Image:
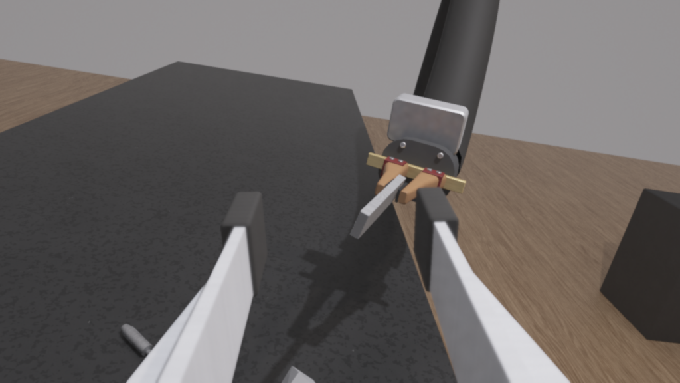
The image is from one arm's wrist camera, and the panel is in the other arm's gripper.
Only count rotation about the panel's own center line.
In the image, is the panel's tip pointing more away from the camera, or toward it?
toward
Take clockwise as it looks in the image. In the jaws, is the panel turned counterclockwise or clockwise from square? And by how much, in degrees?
clockwise, 11°
